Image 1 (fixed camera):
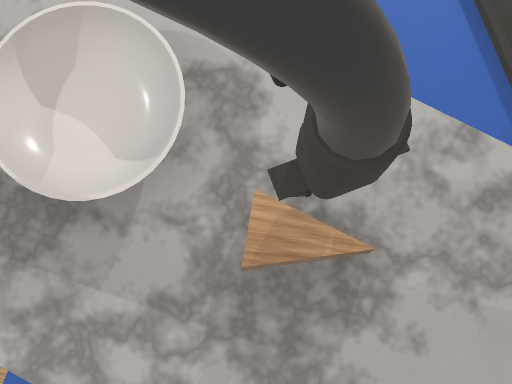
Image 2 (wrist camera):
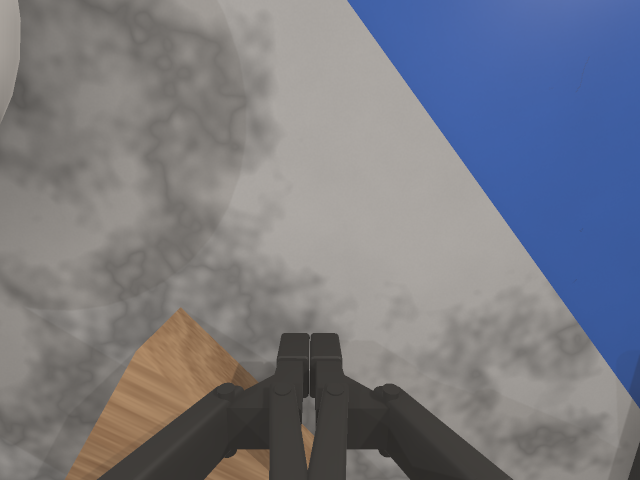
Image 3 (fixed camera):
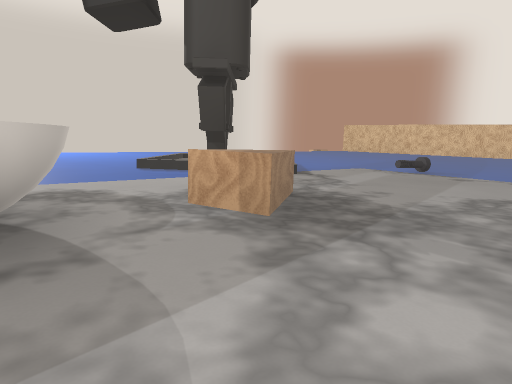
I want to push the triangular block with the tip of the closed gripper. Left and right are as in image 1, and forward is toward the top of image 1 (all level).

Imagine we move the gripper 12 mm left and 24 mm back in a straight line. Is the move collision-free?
No.
